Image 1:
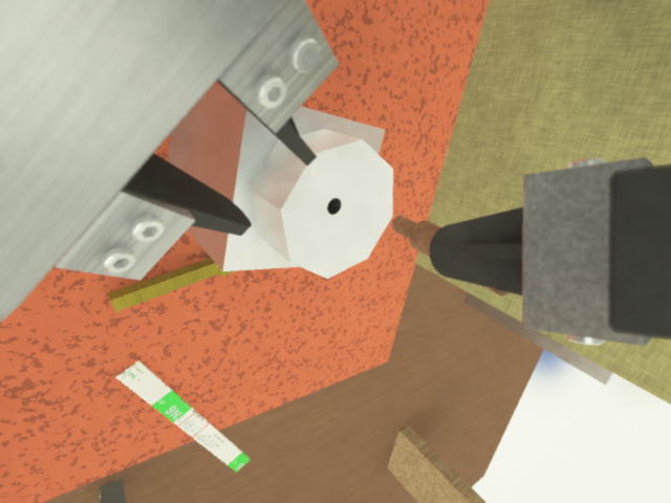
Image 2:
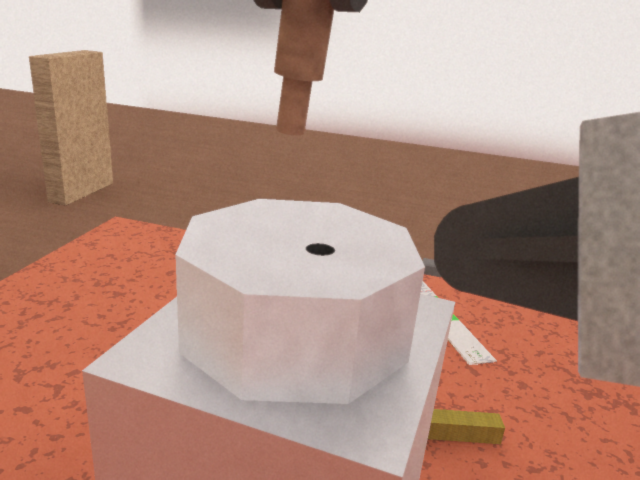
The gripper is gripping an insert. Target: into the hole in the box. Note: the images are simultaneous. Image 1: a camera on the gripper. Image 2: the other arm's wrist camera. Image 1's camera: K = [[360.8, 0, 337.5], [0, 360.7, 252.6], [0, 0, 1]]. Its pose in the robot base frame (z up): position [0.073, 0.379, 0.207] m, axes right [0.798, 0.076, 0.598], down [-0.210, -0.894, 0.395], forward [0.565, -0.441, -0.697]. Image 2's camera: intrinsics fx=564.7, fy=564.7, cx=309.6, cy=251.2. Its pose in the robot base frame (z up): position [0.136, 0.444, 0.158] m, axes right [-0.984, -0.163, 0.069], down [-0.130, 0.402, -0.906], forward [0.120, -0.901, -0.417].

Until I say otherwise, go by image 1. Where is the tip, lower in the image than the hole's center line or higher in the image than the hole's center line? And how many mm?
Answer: 4.3 mm higher
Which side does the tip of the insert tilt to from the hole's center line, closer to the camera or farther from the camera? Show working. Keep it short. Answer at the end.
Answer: If it were straight, the insert would be seen about 52° from end-on
It's seen about 46° from end-on
Its back end leans 52 - 46 = 6° closer to the camera, so its tip points farther from the camera
Final answer: Farther
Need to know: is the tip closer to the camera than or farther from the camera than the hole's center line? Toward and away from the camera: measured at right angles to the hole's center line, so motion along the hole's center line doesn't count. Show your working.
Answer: Image 1: tip at [397, 223], hole at [334, 206]
Image 2: tip at [290, 131], hole at [320, 249]
Let g be the gap along the axis, d the offset away from image 1's camera, and s the offset downward in image 1
s ≈ -4.3 mm
In image 1 it looks 20.8 mm out along the axis: 0.66 g + 0.75 d + 0.02 s = 20.8
In image 2 it looks -7.7 mm across the axis (right is positive): -0.83 d + 0.56 s = -7.7
Solving: g = 24.4 mm, d = 6.4 mm
Final answer: Farther
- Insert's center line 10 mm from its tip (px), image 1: [419, 234]
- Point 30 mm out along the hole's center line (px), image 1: [393, 236]
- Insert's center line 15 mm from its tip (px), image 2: [302, 50]
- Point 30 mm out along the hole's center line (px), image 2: [332, 104]
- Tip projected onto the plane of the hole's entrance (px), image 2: [283, 246]
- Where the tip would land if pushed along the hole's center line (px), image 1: [351, 201]
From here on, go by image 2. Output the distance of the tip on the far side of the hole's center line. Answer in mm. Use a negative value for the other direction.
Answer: 0.3
